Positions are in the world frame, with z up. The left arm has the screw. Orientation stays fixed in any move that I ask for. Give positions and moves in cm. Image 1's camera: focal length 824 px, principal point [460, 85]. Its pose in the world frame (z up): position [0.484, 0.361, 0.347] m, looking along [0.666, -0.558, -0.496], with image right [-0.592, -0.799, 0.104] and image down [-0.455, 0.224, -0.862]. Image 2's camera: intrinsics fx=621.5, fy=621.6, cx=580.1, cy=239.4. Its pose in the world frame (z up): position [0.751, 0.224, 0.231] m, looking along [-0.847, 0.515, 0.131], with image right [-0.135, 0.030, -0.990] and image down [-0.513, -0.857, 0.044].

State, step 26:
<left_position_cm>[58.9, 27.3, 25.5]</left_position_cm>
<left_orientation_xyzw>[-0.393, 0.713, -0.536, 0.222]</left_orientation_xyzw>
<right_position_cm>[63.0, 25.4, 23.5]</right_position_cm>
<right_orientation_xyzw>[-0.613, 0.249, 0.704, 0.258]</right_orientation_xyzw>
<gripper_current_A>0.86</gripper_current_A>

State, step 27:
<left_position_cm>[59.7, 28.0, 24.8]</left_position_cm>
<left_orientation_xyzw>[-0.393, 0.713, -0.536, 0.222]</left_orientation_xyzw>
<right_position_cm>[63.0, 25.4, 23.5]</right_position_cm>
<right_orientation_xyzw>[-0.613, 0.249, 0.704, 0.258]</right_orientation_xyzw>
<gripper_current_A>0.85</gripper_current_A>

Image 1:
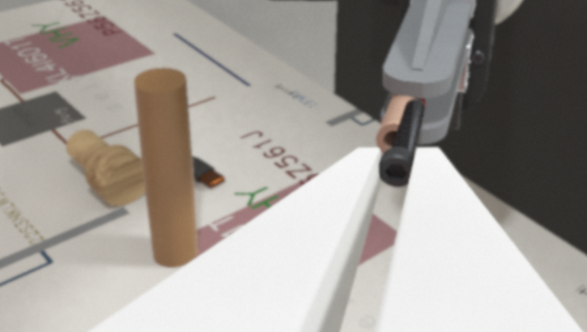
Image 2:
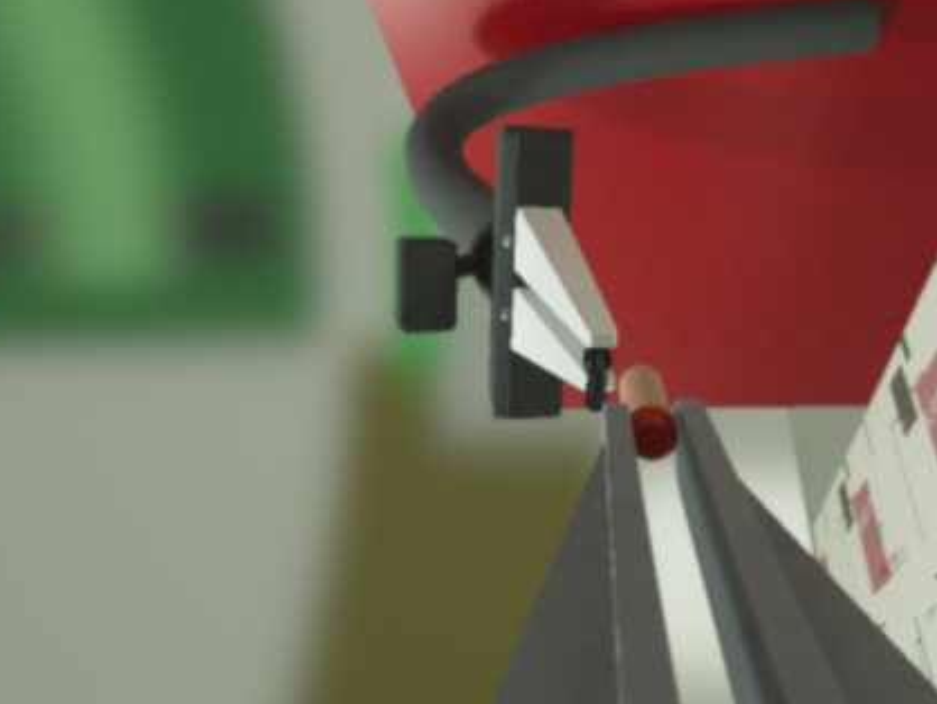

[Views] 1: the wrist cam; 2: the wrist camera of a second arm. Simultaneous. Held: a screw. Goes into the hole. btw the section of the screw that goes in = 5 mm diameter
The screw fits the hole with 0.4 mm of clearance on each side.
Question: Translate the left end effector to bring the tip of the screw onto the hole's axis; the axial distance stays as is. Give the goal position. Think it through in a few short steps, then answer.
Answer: Now at [59.7, 28.0, 24.8]
Move by [0.2, 0.4, -1.0]
x: 59.7 + 0.2 = 59.9
y: 28.0 + 0.4 = 28.4
z: 24.8 - 1.0 = 23.8
=> [59.9, 28.4, 23.8]
